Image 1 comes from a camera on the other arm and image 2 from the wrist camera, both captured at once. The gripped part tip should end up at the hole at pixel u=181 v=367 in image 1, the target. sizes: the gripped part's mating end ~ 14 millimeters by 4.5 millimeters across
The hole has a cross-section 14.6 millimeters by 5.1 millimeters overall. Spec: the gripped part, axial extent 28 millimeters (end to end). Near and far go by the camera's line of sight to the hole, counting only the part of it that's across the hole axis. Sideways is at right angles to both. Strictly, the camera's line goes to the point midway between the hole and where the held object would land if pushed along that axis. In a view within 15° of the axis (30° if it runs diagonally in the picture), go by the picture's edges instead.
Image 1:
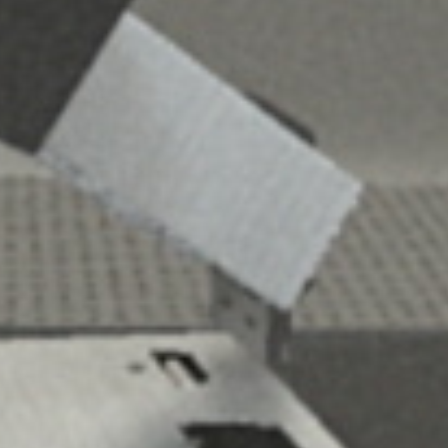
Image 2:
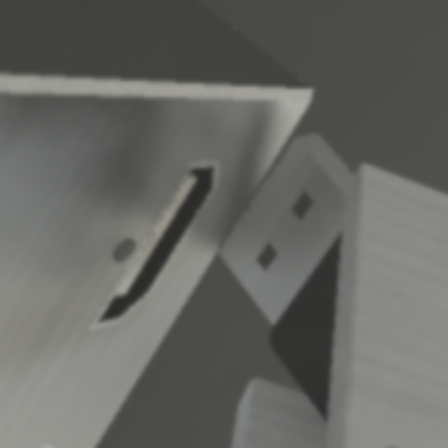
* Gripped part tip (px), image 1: (253, 340)
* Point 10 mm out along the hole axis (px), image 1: (183, 285)
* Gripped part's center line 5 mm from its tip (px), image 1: (254, 303)
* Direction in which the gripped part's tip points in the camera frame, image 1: [-0.04, 0.88, 0.48]
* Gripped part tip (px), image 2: (272, 189)
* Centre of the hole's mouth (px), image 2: (162, 242)
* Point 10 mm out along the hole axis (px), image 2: (251, 322)
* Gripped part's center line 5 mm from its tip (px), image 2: (307, 232)
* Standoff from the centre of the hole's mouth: 1 mm
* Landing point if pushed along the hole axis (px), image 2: (261, 180)
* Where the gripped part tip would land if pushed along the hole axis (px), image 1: (253, 350)
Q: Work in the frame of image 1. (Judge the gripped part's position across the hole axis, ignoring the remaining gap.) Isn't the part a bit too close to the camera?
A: No
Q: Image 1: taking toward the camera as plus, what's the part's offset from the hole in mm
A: -8 mm
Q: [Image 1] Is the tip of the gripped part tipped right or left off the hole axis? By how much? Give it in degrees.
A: 1° right
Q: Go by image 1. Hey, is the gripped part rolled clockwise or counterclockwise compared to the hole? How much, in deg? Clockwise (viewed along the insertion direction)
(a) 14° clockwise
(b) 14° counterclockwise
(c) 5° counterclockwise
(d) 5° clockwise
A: b
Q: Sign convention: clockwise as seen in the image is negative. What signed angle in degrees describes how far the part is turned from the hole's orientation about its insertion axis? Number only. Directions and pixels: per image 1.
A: 14
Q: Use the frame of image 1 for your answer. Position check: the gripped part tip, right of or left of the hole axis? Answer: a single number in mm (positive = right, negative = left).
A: 8
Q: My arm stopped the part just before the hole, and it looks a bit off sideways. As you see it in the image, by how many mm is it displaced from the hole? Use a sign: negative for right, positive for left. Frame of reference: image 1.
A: -8 mm
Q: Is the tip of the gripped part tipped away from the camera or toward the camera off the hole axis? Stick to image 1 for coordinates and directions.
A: Away
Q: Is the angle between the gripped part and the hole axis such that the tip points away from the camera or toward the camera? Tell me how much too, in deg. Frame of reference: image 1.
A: 10° away
